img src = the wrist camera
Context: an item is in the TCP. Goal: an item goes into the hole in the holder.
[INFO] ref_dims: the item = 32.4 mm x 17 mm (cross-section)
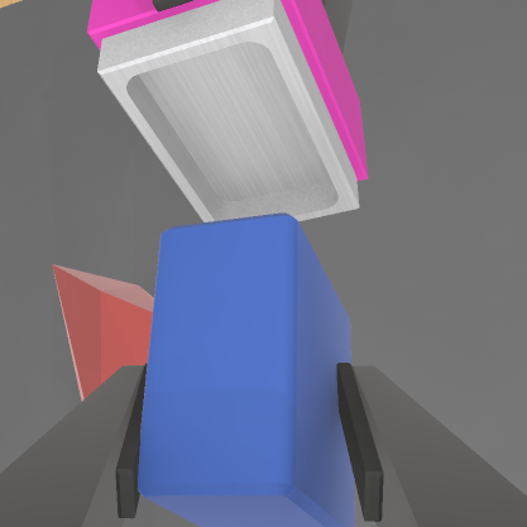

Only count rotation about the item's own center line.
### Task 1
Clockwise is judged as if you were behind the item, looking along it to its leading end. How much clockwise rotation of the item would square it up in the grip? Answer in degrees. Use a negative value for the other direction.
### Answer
18
